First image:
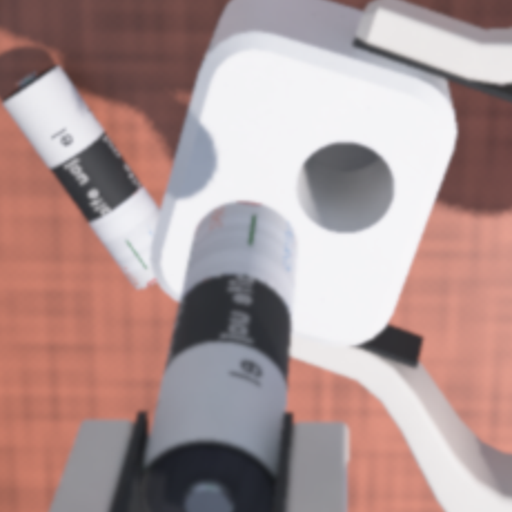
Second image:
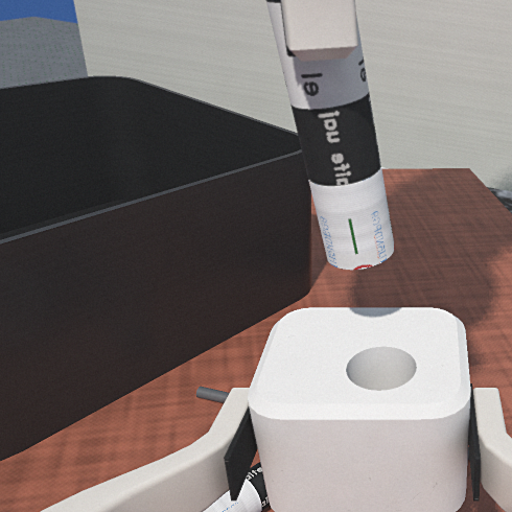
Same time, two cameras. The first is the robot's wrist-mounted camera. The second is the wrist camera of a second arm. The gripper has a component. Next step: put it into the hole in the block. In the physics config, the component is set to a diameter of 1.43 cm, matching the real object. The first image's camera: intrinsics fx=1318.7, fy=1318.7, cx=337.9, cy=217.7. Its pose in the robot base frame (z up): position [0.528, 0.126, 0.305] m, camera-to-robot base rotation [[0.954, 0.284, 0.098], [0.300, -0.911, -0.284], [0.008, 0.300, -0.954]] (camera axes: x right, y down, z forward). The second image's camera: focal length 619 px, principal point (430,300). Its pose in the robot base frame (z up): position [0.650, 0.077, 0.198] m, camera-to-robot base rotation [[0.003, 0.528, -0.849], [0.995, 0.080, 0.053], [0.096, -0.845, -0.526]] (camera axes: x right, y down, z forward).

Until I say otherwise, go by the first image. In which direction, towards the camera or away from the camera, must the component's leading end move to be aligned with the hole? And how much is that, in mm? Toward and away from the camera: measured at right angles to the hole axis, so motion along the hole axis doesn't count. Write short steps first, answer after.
The first image: tip at (245,245), hole at (345,188)
The second image: tip at (361,253), hole at (381,367)
Let g be the gap along the axis, d the offset away from the first image's camera, and s the offset to the right in the first image
s ≈ -13.1 mm
In the first image it looks 8.1 mm out along the axis: 0.37 g + 0.93 d + 0.09 s = 8.1
In the second image it looks 24.1 mm out along the axis: 0.79 g - 0.06 d - 0.62 s = 24.1
Solving: g = 20.4 mm, d = 1.9 mm
=> Towards, 1.9 mm

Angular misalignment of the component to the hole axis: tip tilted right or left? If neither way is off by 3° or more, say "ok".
ok

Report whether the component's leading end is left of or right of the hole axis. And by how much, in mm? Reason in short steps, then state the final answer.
Tip at (245,245), hole at (345,188)
Gap along the axis ≈ 20.6 mm
Pushed straight in, it lands at (256,189)
Its miss has a component of 88.3 px left
Scale that way ≈ 6.74 px/mm
Offset = 88.3 / 6.74 = 13.1 mm
=> Left, 13.1 mm

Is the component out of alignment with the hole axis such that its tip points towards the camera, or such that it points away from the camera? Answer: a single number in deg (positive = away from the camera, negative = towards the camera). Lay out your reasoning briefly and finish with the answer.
If it were straight, the component would be seen about 24° from end-on
It's seen about 31° from end-on
Its back end leans 31 - 24 = 7° away from the camera, so its tip points towards the camera
=> -7

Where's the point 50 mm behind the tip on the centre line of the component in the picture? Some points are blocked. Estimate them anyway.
(209,497)

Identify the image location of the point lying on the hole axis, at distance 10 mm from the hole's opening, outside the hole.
(344,214)

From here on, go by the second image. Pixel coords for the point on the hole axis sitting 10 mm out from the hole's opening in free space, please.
(379,328)

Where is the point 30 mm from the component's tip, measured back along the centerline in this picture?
(332,111)

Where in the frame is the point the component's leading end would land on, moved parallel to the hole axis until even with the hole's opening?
(366,333)
